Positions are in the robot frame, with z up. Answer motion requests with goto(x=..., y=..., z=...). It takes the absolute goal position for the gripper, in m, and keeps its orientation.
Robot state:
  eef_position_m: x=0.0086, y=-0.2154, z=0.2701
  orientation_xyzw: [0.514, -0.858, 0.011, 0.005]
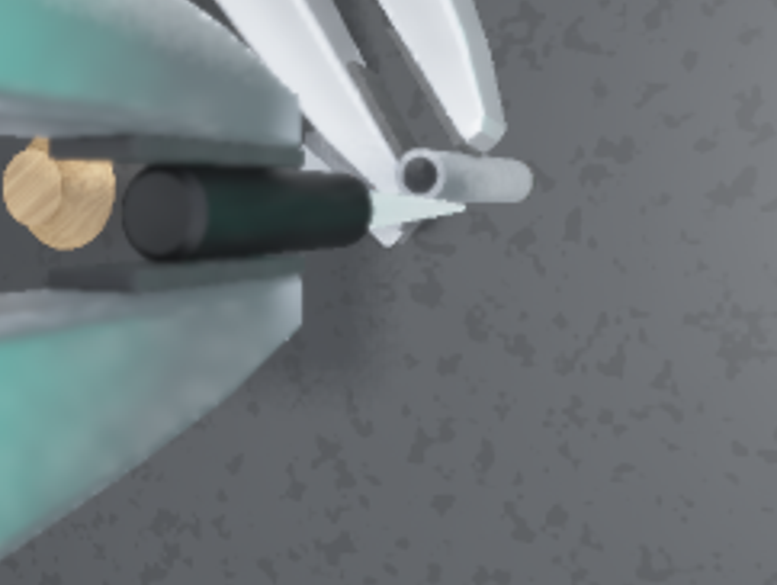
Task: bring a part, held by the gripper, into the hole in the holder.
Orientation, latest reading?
[0.514, -0.858, 0.011, 0.005]
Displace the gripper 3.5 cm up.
goto(x=0.0086, y=-0.2154, z=0.3051)
